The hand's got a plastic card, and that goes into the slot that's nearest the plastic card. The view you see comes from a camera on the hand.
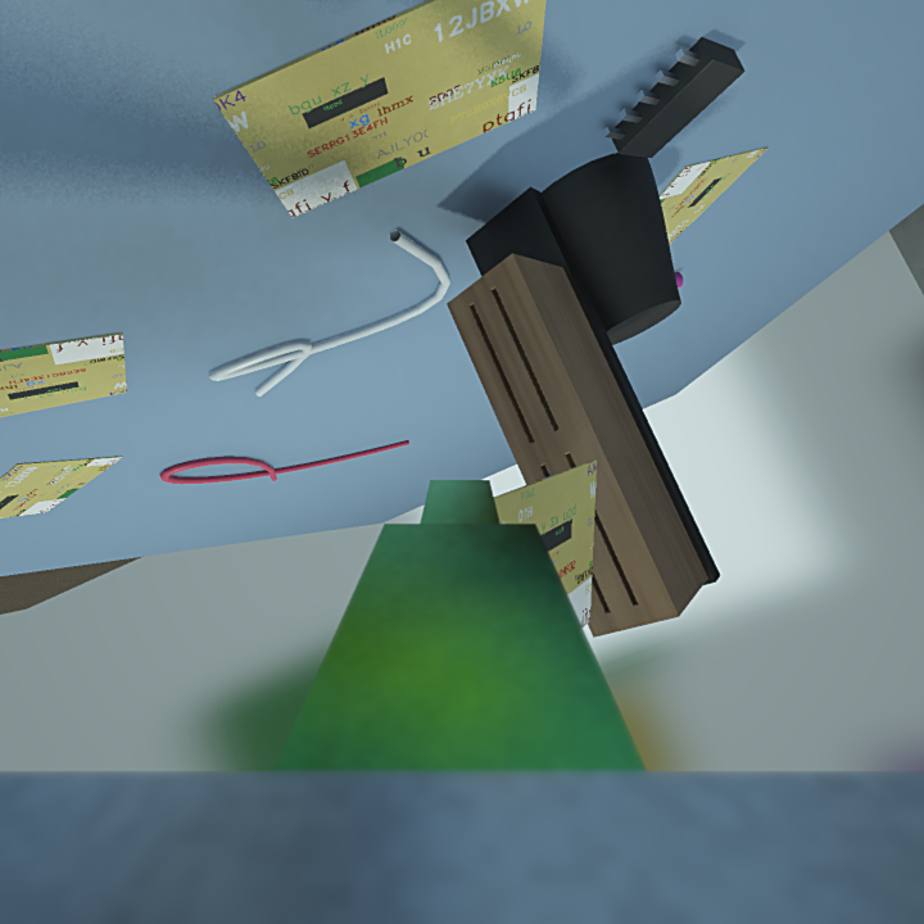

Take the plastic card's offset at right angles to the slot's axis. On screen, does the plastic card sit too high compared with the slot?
No

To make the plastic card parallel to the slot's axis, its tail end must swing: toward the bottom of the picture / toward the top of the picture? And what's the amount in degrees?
0.0°

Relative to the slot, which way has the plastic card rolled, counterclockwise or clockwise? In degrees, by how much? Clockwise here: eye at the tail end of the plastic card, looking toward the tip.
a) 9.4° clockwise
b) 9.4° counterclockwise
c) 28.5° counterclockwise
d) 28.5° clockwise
d

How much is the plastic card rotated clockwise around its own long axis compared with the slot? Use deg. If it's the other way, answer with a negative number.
28.5

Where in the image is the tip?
(592, 542)

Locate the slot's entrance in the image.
(600, 528)

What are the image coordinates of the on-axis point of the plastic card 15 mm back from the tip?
(572, 555)

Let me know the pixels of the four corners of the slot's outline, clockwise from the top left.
(565, 456), (570, 454), (637, 602), (632, 604)

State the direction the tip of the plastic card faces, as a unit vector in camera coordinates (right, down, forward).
[0.57, -0.15, 0.81]

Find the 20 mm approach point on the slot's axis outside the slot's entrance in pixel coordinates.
(576, 543)

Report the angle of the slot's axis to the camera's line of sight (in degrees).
26.3

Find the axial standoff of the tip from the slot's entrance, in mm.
9.7

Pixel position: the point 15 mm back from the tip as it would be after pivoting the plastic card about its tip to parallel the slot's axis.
(572, 555)

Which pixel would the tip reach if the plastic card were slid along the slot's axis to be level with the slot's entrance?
(603, 535)
